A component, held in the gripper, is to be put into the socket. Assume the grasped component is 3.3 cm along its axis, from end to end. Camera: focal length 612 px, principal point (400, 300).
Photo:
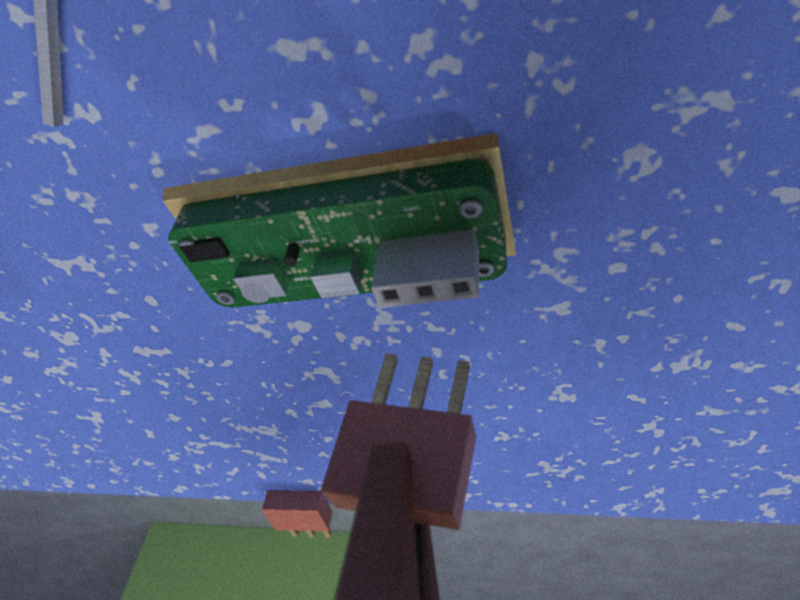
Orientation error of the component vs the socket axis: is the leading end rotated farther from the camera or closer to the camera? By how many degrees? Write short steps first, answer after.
If it were straight, the component would be seen about 55° from end-on
It's seen about 61° from end-on
Its back end leans 61 - 55 = 6° farther from the camera, so its leading end points closer to the camera
Final answer: 6° closer
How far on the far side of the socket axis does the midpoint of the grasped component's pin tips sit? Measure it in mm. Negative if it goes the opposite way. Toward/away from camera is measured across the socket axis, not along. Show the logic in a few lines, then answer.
Leading end at (427, 360), socket at (424, 292)
Gap along the axis ≈ 14.1 mm
Pushed straight in, it lands at (430, 308)
Its miss has a component of 15.9 px farther from the camera
Scale that way ≈ 2.86 px/mm
Offset = 15.9 / 2.86 = 5.6 mm
Final answer: 5.6
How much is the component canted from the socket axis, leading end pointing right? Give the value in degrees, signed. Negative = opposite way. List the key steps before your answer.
Leading end at (427, 360)
10 mm back along its center line: (416, 401)
If it were straight, that would be at (424, 400)
The difference has a component of 7.6 px left
At about 4.92 px/mm, that's 7.6 / 4.92 = 1.5 mm
Its back end leans asin(1.5 / 10) = 9° that way, so its leading end points right
Final answer: 9
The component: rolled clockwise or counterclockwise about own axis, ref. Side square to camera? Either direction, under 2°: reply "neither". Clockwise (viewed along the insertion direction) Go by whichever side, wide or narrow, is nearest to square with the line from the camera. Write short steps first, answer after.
Across its leading end, its midline runs from (386, 355) to (469, 364)
Square to the camera, that would run from (385, 349) to (469, 370)
So it's rolled about 17° counterclockwise
Final answer: Counterclockwise
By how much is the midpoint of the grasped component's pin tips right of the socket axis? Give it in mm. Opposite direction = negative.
1.6
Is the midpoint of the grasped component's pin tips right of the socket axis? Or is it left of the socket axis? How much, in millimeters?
1.6 mm right
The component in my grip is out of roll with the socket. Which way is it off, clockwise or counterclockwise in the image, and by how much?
Clockwise, by 3°.
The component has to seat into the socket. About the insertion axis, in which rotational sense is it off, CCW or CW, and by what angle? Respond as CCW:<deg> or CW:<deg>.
CW:3
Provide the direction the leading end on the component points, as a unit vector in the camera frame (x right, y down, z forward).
[0.24, -0.79, 0.56]
